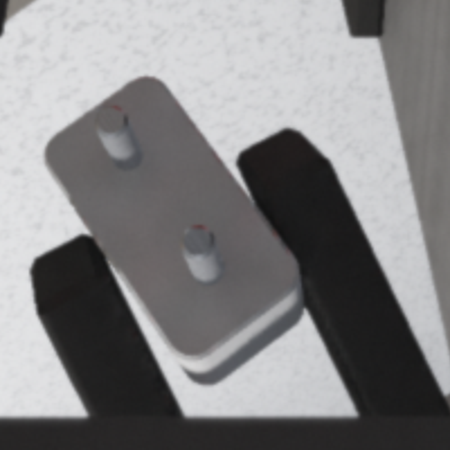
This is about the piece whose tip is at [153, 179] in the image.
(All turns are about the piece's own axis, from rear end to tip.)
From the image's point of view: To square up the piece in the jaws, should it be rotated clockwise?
Yes
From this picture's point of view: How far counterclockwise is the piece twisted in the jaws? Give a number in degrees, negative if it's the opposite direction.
+9
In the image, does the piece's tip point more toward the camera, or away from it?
Toward
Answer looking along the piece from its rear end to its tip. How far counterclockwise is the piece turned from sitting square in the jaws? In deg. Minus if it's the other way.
-9
